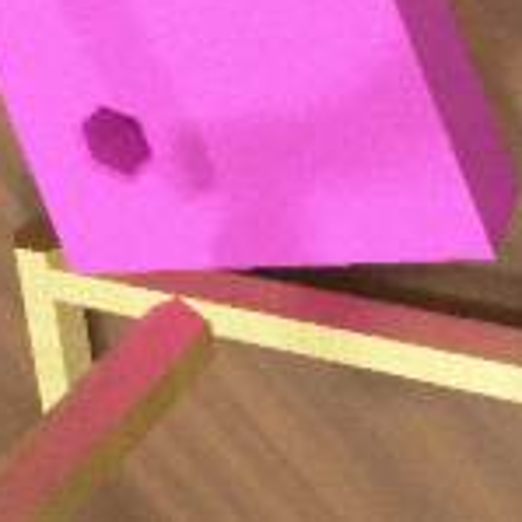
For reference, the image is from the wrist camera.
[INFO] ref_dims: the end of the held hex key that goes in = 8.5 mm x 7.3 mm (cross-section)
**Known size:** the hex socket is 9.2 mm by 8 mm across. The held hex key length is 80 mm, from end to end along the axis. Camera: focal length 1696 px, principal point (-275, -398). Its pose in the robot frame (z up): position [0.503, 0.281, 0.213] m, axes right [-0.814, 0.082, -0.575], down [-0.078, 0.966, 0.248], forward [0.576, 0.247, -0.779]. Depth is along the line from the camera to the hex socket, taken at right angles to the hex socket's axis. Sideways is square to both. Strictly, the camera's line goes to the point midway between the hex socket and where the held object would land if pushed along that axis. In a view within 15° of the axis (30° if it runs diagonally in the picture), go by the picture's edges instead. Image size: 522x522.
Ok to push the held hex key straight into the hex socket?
No. Tilt the held hex key's tail end 7 deg right and 4 deg closer to the camera, pivoting on its leading end. Turn it 11 deg counterclockwise, as seen from its tail end. Shift the held hex key 17 mm left and 4 mm closer to the camera. Then slide it straight in.

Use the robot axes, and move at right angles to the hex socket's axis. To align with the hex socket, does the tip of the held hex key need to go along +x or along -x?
+x

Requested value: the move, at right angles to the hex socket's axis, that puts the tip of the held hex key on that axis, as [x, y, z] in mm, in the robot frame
[13.3, -12.0, 0.0]

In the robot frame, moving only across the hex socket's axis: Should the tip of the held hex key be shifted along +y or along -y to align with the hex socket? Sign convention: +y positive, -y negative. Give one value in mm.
-12

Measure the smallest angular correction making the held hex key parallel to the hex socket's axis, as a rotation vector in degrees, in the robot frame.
[0, -8, 0]

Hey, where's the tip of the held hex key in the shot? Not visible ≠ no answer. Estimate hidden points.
(186, 329)

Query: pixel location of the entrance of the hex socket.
(113, 143)

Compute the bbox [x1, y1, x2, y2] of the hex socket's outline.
[79, 109, 149, 177]

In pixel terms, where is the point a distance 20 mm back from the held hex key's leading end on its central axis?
(87, 432)

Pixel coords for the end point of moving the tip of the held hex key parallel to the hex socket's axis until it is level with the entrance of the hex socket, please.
(225, 266)
